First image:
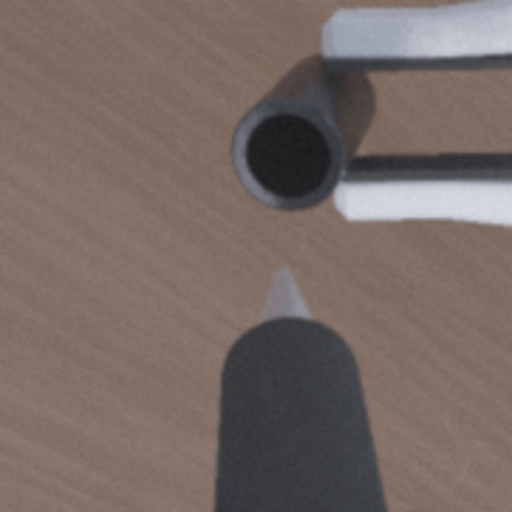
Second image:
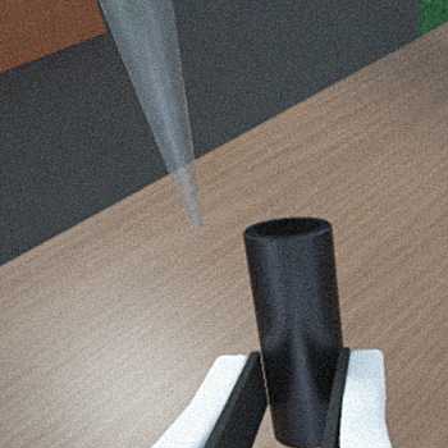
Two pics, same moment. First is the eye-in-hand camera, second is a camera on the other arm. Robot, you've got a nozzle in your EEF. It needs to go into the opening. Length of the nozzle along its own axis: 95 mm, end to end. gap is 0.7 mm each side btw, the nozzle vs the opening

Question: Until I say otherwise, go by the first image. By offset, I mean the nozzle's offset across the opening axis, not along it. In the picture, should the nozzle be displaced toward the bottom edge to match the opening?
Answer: No
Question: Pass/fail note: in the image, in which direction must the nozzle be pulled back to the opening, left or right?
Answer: Right
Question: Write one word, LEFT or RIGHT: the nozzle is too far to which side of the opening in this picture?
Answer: LEFT
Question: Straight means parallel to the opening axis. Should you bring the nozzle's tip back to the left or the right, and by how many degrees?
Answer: The right, 11°
